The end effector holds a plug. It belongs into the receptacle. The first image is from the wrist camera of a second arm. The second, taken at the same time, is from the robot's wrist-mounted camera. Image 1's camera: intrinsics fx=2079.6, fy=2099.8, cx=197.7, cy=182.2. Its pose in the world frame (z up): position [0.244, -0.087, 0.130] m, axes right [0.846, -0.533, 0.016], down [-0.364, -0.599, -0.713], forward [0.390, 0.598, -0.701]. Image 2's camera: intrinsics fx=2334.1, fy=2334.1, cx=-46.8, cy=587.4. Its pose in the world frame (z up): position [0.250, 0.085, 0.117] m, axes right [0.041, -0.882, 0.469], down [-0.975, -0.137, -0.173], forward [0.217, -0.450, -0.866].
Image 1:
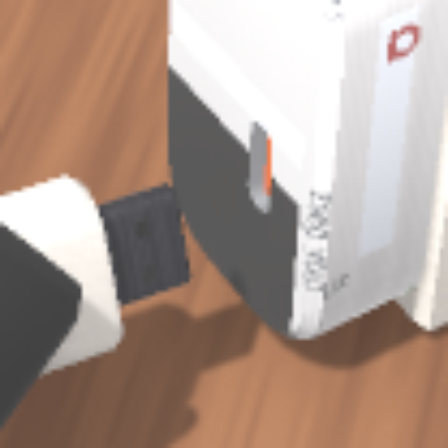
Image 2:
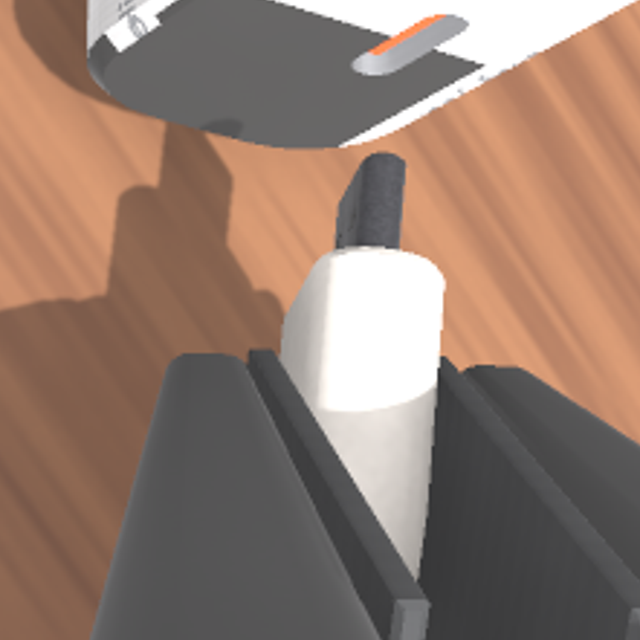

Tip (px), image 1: (179, 232)
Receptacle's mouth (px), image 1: (260, 167)
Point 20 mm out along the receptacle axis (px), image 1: (31, 267)
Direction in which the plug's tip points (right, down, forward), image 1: [0.90, -0.29, 0.33]
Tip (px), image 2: (371, 182)
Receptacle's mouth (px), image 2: (409, 45)
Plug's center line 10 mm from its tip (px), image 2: (357, 343)
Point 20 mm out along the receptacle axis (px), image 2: (409, 380)
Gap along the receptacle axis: 7.2 mm
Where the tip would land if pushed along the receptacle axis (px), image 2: (371, 66)
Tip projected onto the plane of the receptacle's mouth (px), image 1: (258, 197)
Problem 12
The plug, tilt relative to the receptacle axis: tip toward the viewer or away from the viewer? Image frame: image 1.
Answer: Toward
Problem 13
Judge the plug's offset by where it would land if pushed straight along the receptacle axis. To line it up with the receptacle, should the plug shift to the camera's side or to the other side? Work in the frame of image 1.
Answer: the camera's side
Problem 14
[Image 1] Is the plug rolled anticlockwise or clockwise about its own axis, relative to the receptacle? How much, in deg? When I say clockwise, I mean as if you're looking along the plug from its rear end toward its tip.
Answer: 24.0° anticlockwise
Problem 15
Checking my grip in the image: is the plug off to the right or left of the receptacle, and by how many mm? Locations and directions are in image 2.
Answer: Left, 2.1 mm
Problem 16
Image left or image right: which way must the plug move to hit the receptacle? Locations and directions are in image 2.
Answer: Image right
